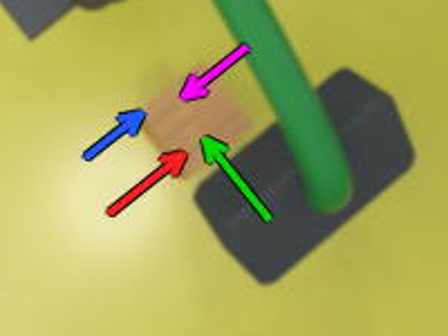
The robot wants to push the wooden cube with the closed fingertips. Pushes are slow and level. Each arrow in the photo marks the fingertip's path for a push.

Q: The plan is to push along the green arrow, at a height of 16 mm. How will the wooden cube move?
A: It slides along with almost no turn.
